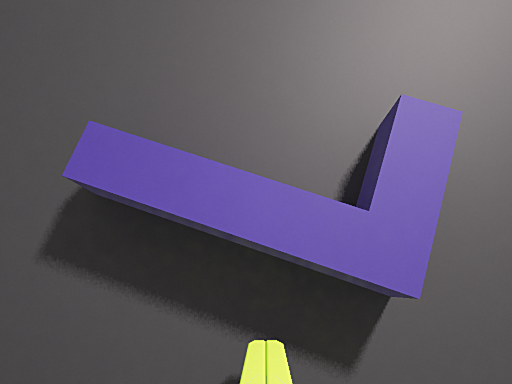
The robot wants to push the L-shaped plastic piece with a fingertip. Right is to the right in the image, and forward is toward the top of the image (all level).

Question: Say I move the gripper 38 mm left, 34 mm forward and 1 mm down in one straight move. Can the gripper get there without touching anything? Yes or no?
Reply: Yes

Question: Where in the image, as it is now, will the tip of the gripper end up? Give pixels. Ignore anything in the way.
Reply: (153, 237)

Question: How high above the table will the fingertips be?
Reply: 10 mm

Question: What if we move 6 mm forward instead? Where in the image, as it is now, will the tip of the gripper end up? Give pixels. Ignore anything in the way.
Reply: (265, 327)
